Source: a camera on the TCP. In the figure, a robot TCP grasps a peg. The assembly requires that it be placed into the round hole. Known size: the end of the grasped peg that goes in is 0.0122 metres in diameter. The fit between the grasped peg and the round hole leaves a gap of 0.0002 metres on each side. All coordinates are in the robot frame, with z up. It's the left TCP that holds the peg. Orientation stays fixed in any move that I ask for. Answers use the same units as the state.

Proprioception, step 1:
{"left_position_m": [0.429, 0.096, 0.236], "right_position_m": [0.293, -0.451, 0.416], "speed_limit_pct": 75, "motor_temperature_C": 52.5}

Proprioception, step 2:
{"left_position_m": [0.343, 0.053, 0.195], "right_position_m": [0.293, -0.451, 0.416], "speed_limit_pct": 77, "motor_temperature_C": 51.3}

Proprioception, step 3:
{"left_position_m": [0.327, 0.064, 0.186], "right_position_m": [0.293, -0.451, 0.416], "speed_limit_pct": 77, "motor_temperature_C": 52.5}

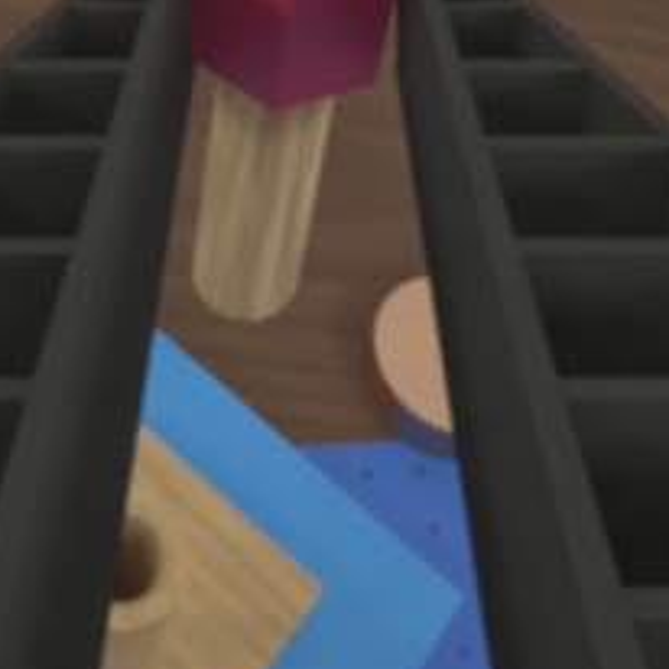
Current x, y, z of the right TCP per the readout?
[0.293, -0.451, 0.416]

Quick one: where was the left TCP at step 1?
[0.429, 0.096, 0.236]

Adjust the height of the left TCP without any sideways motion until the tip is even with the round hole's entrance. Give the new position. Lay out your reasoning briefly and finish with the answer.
Now at [0.327, 0.064, 0.186]
Move by [0.000, 0.000, -0.068]
x: 0.327 + 0.000 = 0.327
y: 0.064 + 0.000 = 0.064
z: 0.186 - 0.068 = 0.118
Final answer: [0.327, 0.064, 0.118]
